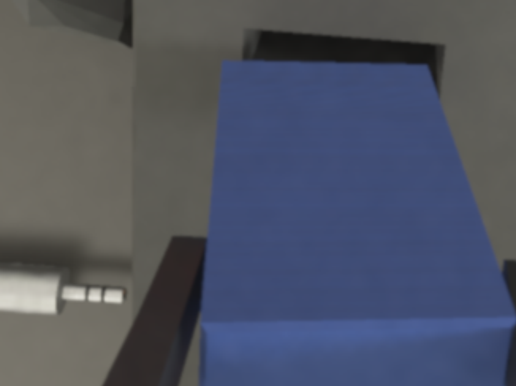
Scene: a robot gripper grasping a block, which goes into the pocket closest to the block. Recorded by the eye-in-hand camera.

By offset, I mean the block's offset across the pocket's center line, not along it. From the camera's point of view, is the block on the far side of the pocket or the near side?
The far side
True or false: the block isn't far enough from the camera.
False
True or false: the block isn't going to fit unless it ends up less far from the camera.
True
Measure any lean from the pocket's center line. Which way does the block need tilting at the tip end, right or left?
Right
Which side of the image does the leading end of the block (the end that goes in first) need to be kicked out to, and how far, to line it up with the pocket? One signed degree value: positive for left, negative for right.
-8°
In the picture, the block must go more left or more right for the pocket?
More right
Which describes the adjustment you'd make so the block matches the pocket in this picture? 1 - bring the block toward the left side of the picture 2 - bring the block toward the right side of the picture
2
